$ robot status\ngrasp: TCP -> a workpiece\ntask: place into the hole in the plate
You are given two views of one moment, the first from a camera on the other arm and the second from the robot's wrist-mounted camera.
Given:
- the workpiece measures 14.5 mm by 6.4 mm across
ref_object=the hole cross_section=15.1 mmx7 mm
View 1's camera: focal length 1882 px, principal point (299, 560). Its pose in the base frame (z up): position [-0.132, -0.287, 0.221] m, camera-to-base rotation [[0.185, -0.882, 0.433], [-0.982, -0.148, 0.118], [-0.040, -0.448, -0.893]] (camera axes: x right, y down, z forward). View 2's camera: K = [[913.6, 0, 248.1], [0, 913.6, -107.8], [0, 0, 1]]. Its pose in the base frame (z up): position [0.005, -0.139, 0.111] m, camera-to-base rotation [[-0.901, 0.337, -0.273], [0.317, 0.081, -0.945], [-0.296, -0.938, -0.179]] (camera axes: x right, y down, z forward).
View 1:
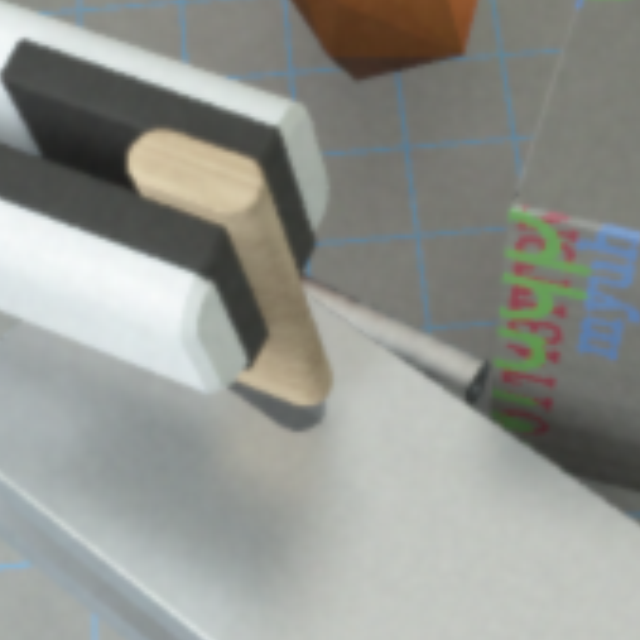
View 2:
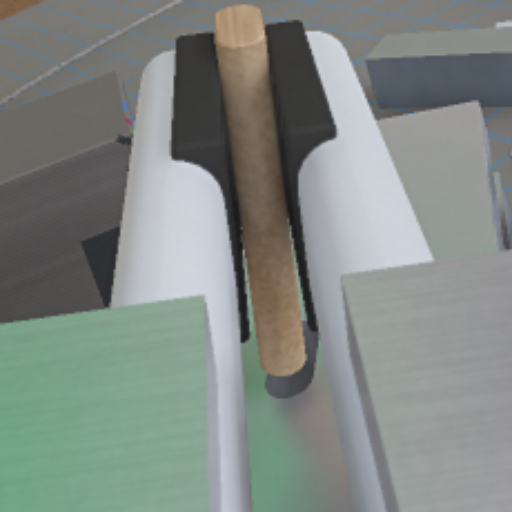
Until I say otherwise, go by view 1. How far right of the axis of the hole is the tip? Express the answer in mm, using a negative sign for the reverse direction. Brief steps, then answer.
Tip at (278, 371), hole at (273, 388)
Gap along the axis ≈ 2.9 mm
Pushed straight in, it lands at (280, 383)
Its miss has a component of 7.2 px right
Scale that way ≈ 8.14 px/mm
Offset = 7.2 / 8.14 = 0.9 mm
Answer: 0.9
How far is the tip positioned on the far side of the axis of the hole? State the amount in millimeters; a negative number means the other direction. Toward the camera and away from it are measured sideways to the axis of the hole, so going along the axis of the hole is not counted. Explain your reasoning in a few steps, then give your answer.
View 1: tip at (278, 371), hole at (273, 388)
View 2: tip at (280, 340), hole at (293, 357)
Let g be the gap along the axis, d the offset away from view 1's camera, and s the offset to the right in view 1
s ≈ 0.9 mm
In view 1 it looks 2.1 mm out along the axis: 0.53 g + 0.85 d = 2.1
In view 2 it looks 2.7 mm out along the axis: 0.8 g - 0.25 d + 0.54 s = 2.7
Solving: g = 3.0 mm, d = 0.6 mm
Answer: 0.6
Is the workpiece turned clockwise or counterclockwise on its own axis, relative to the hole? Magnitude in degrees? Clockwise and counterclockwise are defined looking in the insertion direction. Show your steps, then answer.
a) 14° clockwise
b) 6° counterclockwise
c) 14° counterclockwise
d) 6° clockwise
Across its tip, its midline runs from (267, 393) to (290, 348)
Matched to the hole, that would run from (262, 390) to (295, 351)
So it's rolled about 14° counterclockwise
Answer: c
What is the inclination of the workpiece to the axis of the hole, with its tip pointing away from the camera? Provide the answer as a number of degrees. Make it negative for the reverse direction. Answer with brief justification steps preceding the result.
Tip at (278, 371)
30 mm back along its center line: (230, 255)
If it were straight, that would be at (264, 220)
The difference has a component of 28.3 px toward the camera
At about 7.62 px/mm, that's 28.3 / 7.62 = 3.7 mm
Its top leans asin(3.7 / 30) = 7° that way, so its tip points away from the camera
Answer: 7
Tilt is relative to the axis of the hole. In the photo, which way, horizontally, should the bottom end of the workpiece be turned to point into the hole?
Left
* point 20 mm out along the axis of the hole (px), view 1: (264, 295)
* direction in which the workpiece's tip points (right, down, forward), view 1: [0.16, 0.32, 0.93]
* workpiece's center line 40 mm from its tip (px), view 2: (245, 79)
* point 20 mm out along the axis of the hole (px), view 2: (251, 234)
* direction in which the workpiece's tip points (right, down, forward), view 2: [0.12, 0.97, 0.22]
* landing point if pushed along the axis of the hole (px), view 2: (286, 357)
